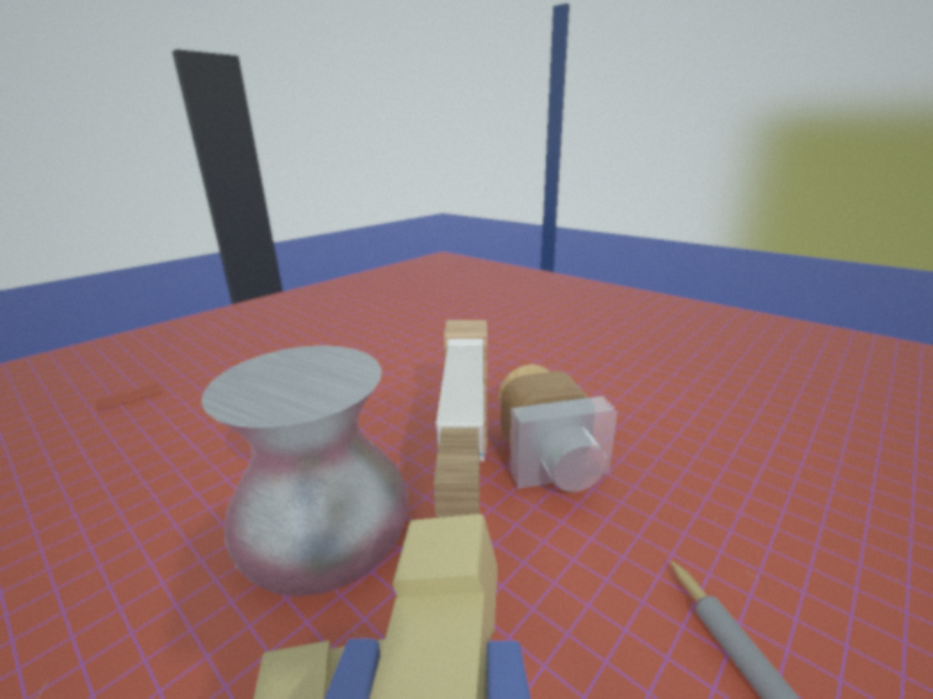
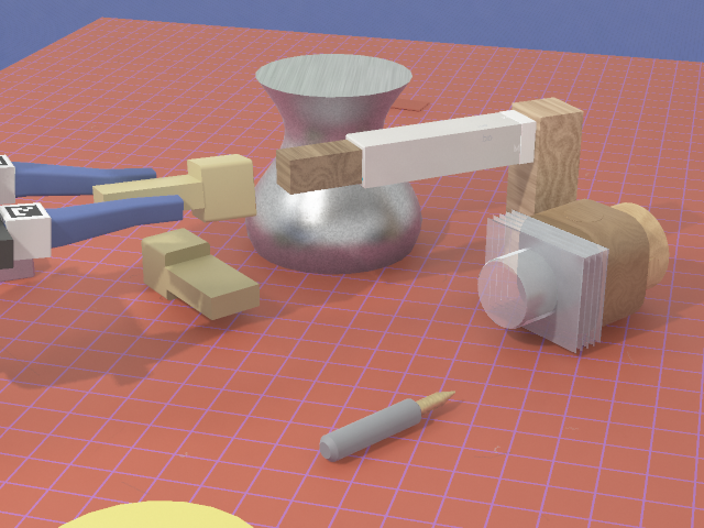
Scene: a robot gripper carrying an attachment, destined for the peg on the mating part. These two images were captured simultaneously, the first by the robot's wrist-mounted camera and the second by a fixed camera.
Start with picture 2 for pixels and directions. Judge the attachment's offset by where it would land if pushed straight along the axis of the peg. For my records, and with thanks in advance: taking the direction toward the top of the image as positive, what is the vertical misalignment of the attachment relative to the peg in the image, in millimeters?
-2.9 mm
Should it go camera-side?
Yes.
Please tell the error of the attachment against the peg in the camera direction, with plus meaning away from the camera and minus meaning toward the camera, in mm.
+1.4 mm
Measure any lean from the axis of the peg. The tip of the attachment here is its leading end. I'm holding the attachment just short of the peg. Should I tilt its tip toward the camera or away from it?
Away from the camera.
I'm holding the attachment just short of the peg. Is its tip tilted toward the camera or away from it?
Toward the camera.
